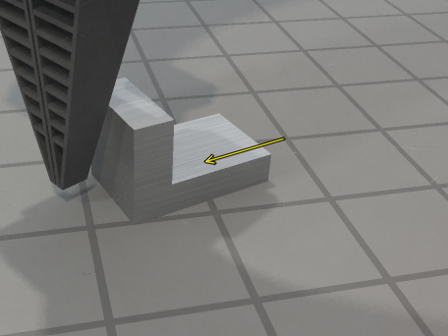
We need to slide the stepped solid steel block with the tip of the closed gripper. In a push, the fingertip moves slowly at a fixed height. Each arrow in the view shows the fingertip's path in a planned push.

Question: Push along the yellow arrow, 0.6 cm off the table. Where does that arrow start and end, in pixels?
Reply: From (283, 138) to (205, 161)

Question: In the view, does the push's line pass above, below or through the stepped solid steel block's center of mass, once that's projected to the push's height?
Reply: Through it

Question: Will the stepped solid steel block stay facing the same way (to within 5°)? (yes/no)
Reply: yes
